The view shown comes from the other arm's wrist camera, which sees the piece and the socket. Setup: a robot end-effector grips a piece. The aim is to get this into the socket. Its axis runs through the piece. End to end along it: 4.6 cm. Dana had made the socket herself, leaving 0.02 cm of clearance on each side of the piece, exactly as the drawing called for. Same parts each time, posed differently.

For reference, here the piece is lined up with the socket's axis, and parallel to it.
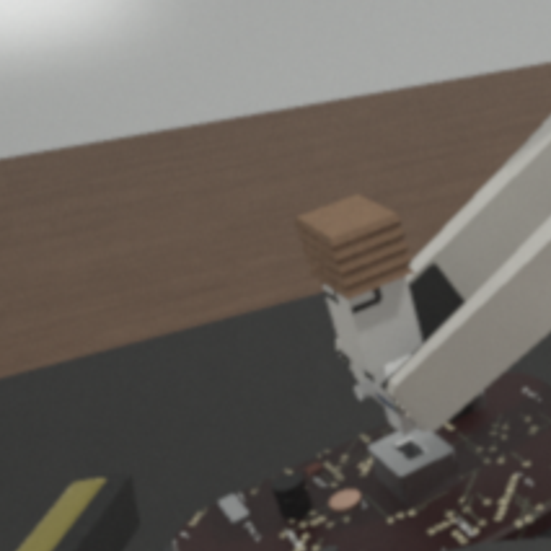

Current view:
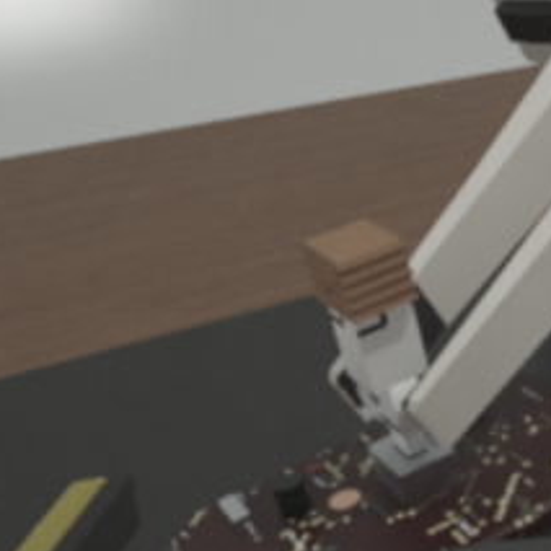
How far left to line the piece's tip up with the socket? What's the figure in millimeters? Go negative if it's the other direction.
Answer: 0
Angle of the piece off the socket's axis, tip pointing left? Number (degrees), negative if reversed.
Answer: 0.0
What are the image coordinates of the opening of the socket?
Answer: [410, 448]

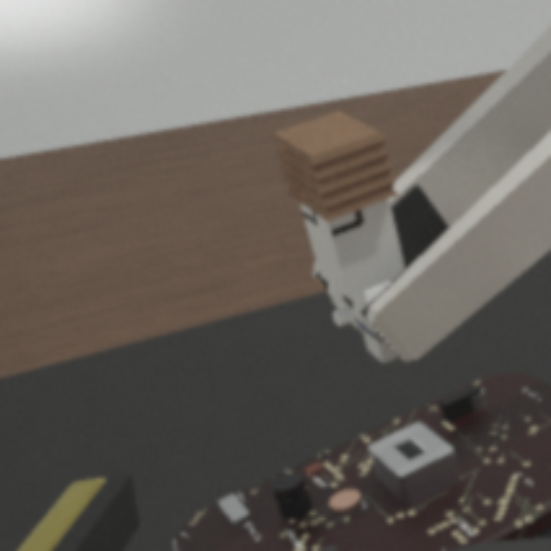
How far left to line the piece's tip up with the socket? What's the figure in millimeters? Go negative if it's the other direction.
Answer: 0
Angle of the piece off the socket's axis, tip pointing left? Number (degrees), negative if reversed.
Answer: +0.9
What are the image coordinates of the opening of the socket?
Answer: [410, 448]

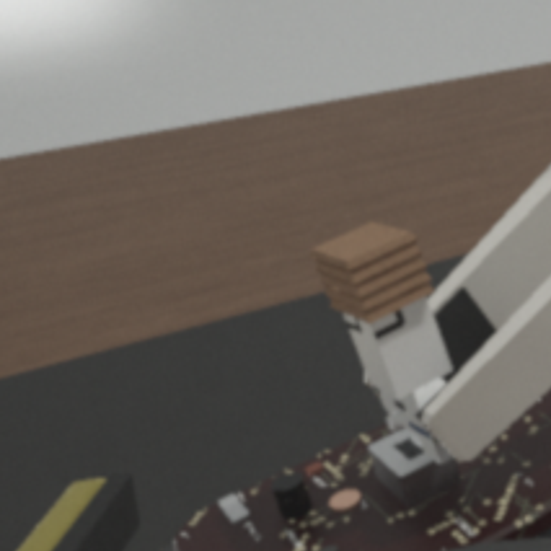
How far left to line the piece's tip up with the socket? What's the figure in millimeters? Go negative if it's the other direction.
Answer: +5
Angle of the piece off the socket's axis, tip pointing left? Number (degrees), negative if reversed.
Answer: -4.9
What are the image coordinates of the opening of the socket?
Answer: [410, 448]

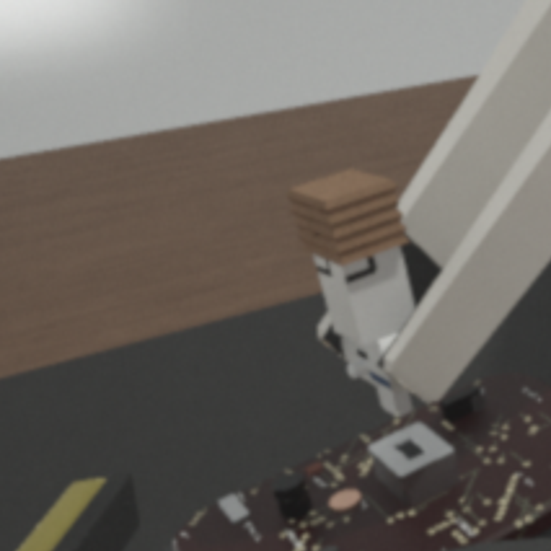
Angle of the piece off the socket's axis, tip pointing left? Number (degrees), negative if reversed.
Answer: +0.8
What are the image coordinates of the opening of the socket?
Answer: [410, 448]

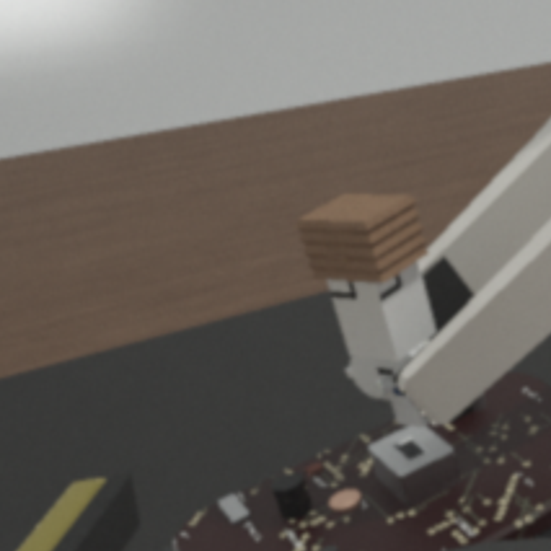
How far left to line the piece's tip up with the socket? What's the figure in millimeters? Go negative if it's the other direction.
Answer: +2
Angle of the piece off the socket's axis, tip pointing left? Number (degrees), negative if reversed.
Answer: -0.7
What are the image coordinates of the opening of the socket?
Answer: [410, 448]
